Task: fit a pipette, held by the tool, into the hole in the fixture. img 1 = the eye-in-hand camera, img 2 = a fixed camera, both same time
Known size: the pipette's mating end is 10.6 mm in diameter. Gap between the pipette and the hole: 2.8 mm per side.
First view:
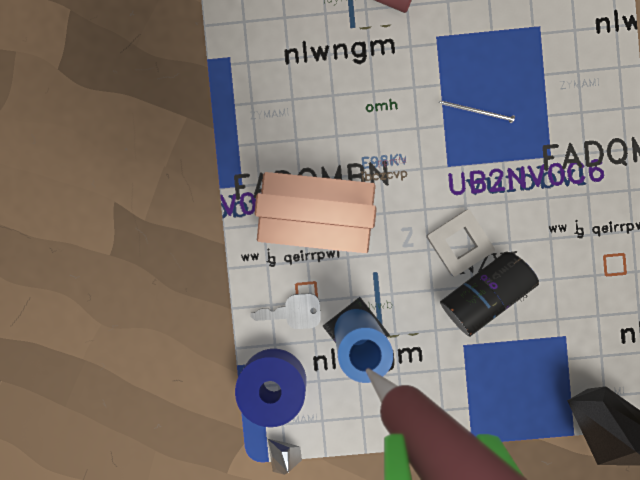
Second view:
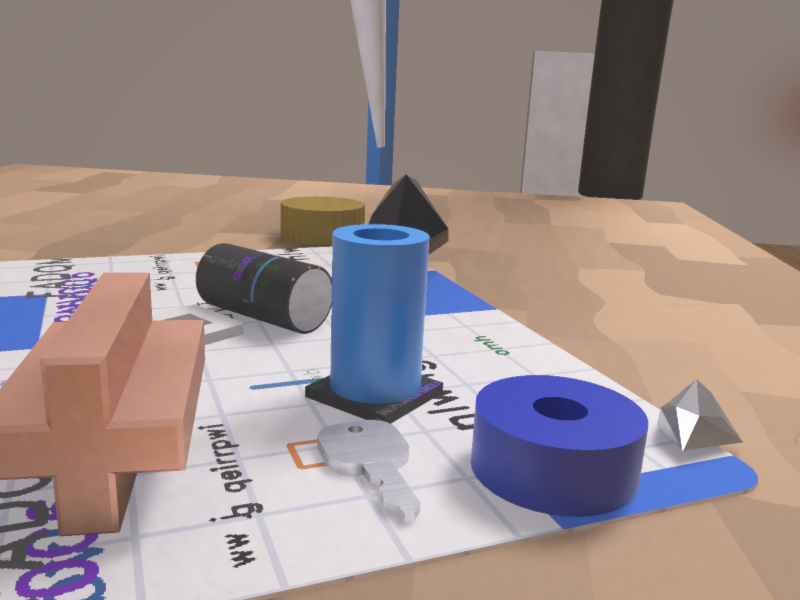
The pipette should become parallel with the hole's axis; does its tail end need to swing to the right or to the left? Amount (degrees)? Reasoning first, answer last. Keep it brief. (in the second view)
Tip at (381, 147)
30 mm back along its center line: (371, 32)
If it were straight, that would be at (385, 30)
The difference has a component of 14.4 px to the left
At about 3.79 px/mm, that's 14.4 / 3.79 = 3.8 mm
Its tail end leans asin(3.8 / 30) = 7° that way, so its tip points to the right
=> right, 7 degrees
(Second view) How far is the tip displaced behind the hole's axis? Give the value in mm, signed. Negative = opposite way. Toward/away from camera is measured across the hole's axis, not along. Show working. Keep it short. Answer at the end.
The second view: tip at (381, 147), hole at (381, 234)
The first view: tip at (368, 371), hole at (365, 355)
Let g be the gap along the axis, d the offset away from the second view's camera, and s the offset to the right in the second view
s ≈ -0.9 mm
In the second view it looks 23.7 mm out along the axis: 0.98 g + 0.21 d = 23.7
In the first view it looks -1.1 mm across the axis (right is positive): 0.81 d - 0.58 s = -1.1
Solving: g = 24.6 mm, d = -2.0 mm
=> -2.0
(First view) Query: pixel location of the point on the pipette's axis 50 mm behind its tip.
(410, 417)
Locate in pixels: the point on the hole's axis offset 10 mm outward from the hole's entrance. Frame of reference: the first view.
(368, 362)
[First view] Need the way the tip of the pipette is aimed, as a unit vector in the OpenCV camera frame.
[-0.11, 0.08, 0.99]
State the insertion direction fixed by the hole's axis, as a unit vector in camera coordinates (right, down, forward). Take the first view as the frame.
[0.01, -0.02, 1.00]
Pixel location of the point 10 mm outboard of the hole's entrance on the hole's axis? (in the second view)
(382, 199)
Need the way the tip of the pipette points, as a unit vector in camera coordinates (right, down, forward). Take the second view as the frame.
[0.08, 0.97, 0.21]
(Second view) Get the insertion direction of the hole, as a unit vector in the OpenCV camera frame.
[-0.04, 0.95, 0.30]
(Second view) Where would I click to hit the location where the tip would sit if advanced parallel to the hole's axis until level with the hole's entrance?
(377, 235)
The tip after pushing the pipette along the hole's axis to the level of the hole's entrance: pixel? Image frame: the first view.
(361, 352)
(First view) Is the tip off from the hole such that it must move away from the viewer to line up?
yes
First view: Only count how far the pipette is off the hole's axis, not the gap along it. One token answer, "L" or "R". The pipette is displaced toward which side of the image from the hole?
L
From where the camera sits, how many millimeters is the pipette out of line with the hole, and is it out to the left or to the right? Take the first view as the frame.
1.2 mm, to the left
